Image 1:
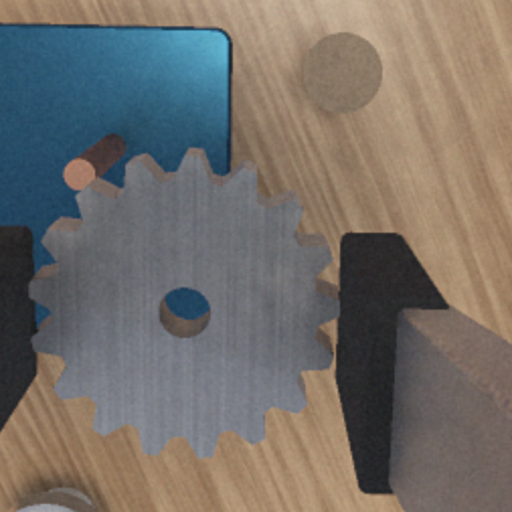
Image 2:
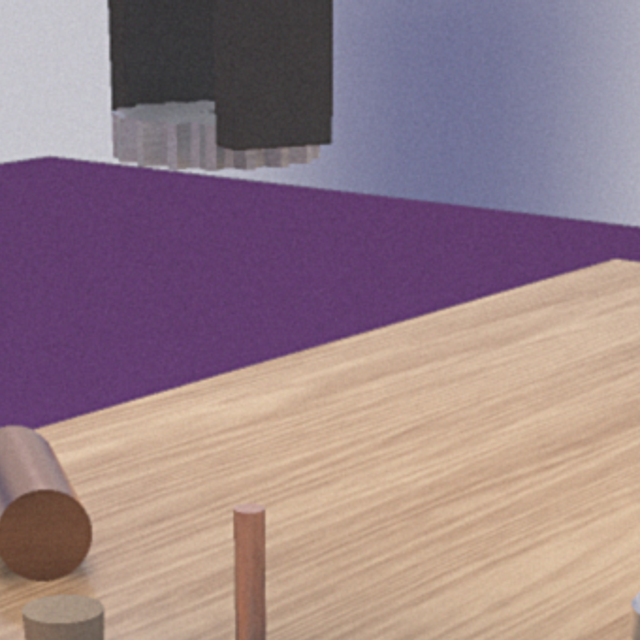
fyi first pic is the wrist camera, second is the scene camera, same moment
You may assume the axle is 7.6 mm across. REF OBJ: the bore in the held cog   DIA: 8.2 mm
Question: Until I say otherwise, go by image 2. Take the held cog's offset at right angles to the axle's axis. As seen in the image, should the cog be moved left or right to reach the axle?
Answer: Right
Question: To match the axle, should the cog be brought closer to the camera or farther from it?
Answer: Closer
